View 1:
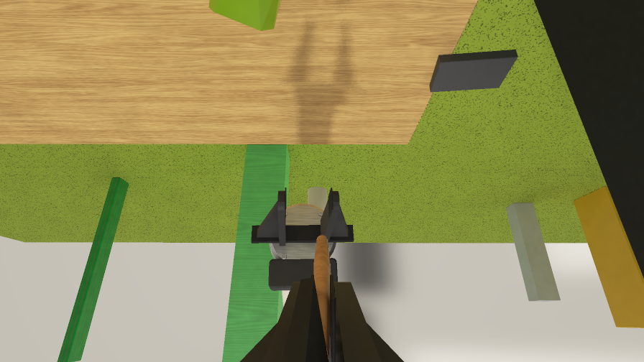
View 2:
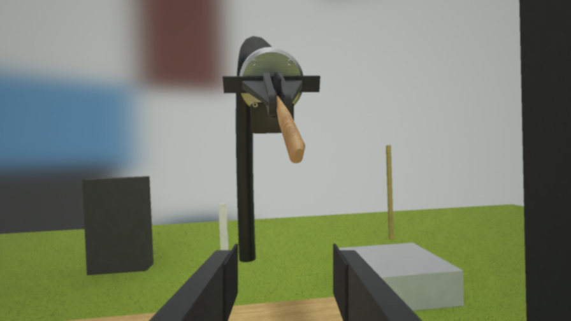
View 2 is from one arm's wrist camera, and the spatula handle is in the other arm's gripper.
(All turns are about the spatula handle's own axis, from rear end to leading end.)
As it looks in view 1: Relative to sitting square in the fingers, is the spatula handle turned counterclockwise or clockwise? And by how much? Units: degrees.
Counterclockwise, 10°
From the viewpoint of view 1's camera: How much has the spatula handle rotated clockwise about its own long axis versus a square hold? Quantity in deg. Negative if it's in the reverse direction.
-10
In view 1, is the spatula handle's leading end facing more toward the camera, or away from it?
Away
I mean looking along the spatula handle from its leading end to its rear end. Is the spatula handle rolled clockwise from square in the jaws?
Yes
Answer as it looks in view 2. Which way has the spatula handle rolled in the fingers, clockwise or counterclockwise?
Clockwise
